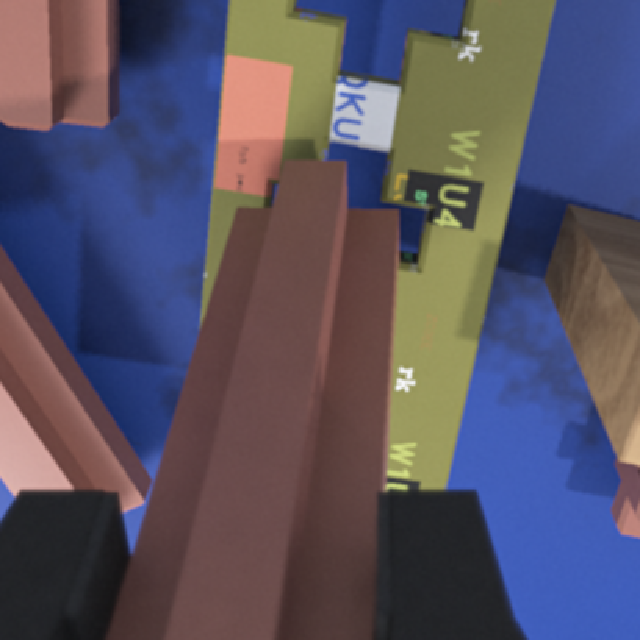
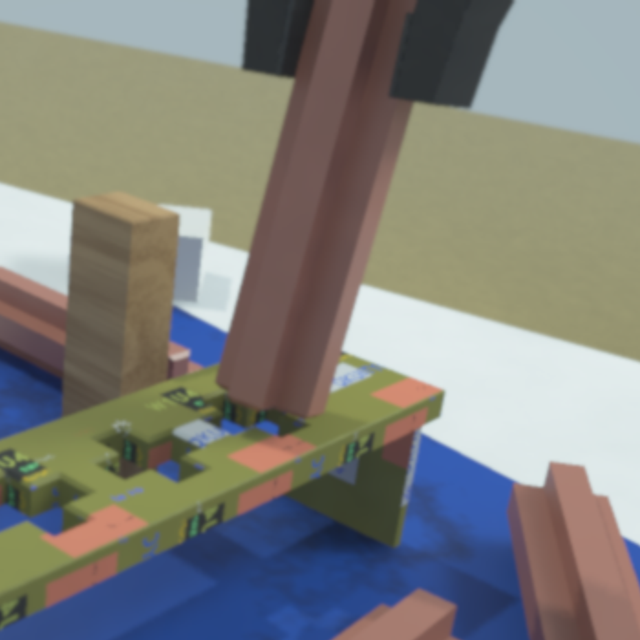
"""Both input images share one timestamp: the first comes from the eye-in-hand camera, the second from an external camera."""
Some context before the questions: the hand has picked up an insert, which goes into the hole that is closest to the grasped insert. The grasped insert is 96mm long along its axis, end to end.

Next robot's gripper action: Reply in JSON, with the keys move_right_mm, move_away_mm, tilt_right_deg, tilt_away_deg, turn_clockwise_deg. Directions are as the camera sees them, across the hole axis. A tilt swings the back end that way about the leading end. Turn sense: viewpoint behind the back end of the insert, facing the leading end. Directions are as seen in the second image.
{"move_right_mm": -3.3, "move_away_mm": 2.2, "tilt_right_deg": -8, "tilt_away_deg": -11, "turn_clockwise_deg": 10}
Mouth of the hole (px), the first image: (346, 226)
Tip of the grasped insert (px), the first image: (319, 230)
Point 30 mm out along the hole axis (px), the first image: (338, 288)
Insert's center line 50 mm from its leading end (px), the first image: (283, 441)
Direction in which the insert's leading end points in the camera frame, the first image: [0.04, -0.66, 0.75]
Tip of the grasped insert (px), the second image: (267, 402)
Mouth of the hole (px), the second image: (251, 411)
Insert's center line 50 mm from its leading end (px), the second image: (326, 187)
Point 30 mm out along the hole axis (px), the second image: (266, 290)
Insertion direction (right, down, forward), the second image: [-0.07, 0.90, 0.44]
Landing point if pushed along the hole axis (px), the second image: (265, 417)
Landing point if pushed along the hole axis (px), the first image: (321, 224)
